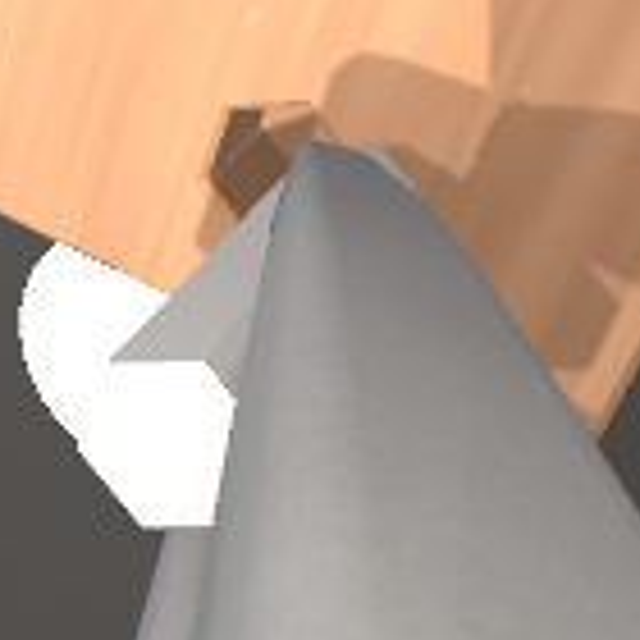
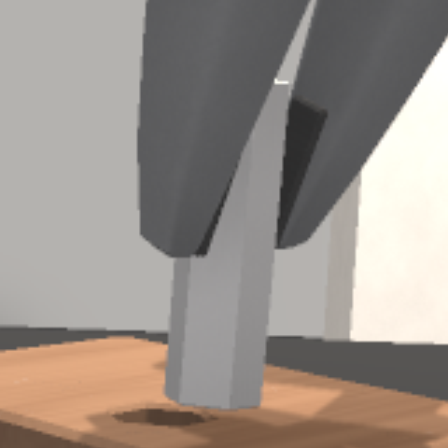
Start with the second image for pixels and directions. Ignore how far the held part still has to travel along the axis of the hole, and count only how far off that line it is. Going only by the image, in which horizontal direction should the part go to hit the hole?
Leftward
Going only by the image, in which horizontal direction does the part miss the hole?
Rightward
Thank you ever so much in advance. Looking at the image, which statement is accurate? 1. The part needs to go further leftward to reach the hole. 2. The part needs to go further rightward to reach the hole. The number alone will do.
1
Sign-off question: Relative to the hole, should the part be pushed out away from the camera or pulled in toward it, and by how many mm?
Out away from the camera, 4.1 mm
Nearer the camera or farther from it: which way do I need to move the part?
Farther from it.
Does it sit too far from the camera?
No.
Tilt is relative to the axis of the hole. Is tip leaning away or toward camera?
toward
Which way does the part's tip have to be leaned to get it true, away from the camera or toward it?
Away
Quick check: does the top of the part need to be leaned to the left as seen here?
Yes.
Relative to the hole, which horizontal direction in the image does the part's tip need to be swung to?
Right
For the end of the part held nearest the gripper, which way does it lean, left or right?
right
